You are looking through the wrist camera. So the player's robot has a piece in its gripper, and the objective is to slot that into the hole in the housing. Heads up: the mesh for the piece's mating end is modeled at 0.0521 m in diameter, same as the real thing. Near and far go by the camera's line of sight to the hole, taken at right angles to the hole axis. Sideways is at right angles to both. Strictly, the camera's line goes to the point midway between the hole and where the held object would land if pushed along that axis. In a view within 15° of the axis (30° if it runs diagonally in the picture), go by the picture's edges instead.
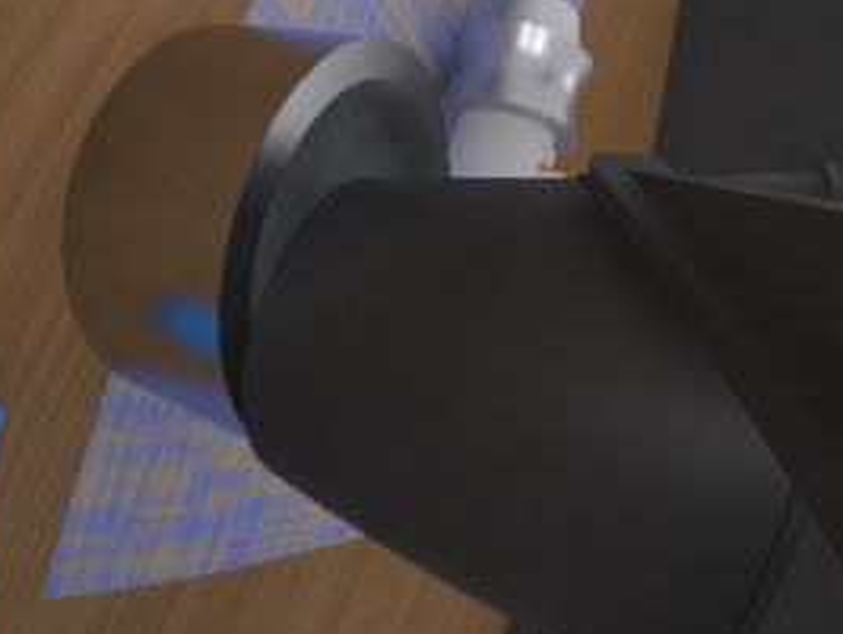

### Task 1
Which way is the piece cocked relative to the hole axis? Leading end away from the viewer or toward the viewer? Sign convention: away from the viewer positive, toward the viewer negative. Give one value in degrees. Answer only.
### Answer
0

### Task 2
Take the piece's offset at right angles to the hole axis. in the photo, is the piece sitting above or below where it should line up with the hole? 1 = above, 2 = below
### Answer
2

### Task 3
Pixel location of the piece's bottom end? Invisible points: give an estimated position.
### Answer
x=342, y=331

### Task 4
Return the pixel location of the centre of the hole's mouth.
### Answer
x=361, y=253

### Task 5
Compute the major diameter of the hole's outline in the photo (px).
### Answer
349 px

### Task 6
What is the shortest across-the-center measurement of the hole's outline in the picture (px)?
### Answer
167 px

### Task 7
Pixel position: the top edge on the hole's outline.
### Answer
x=408, y=91

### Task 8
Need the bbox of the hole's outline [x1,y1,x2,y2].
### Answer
[251, 77, 435, 418]

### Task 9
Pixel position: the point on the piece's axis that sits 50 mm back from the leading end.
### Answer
x=646, y=415

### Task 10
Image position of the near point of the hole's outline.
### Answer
x=266, y=213

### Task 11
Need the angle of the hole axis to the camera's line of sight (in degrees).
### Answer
63°

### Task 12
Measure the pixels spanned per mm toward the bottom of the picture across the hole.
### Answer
6.0

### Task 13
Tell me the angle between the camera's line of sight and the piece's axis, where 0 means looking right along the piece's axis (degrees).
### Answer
63°

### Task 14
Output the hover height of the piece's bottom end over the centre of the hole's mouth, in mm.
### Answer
1 mm

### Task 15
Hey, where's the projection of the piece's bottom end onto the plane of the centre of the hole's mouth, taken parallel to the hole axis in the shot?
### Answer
x=336, y=329

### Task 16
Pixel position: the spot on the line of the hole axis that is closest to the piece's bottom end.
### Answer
x=367, y=254
